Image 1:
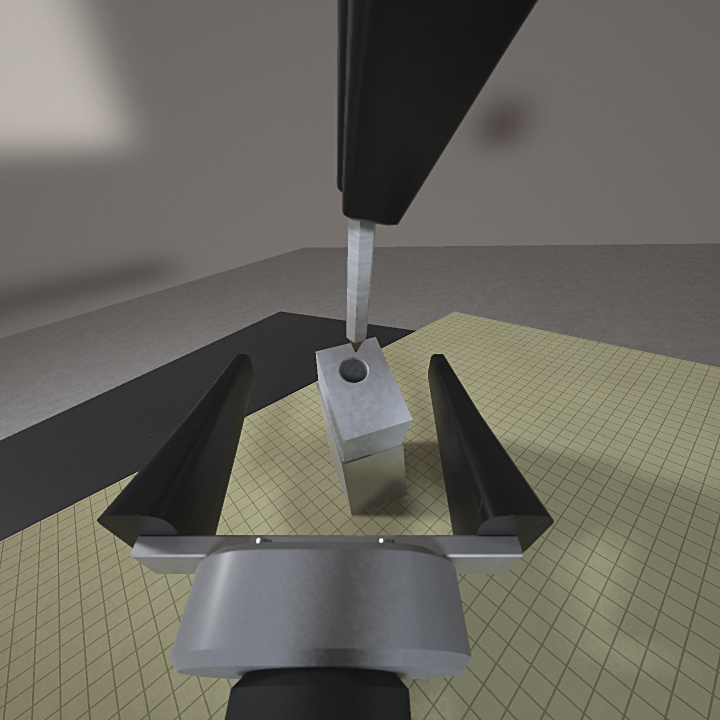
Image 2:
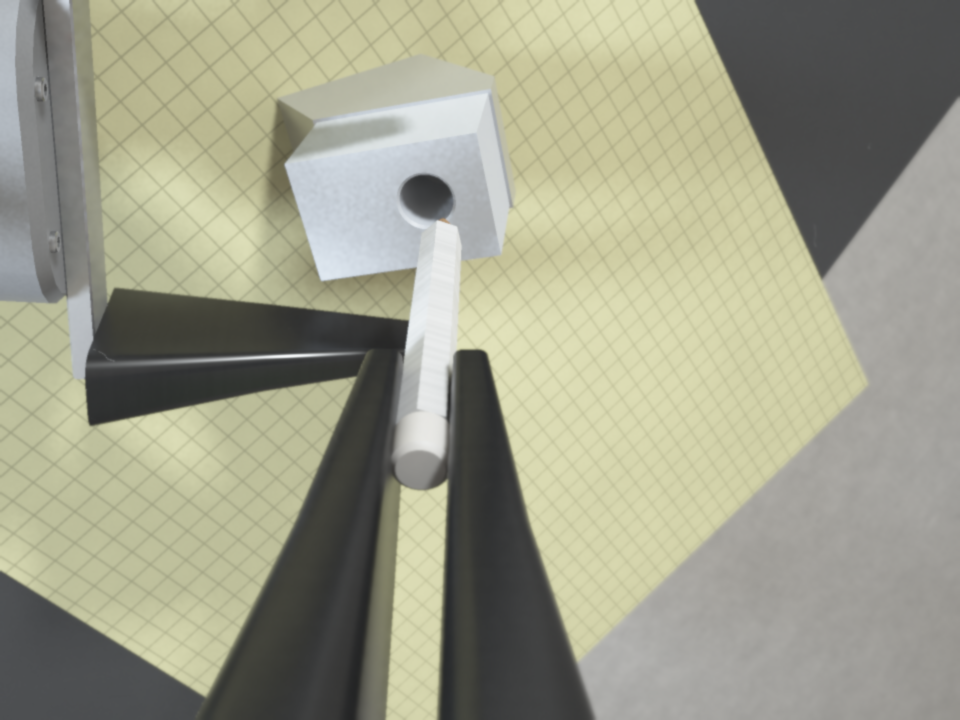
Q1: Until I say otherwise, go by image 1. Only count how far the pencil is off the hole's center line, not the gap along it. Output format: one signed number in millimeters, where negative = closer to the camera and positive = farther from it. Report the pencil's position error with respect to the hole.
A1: 6
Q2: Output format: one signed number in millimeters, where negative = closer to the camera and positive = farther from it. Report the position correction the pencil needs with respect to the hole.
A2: -6
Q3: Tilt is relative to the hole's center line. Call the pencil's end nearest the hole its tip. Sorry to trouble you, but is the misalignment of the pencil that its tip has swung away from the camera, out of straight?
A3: No
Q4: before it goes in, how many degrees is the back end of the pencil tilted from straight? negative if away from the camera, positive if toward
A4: -4.8°
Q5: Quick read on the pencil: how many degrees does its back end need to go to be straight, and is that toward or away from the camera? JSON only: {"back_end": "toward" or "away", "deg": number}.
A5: {"back_end": "toward", "deg": 4.8}
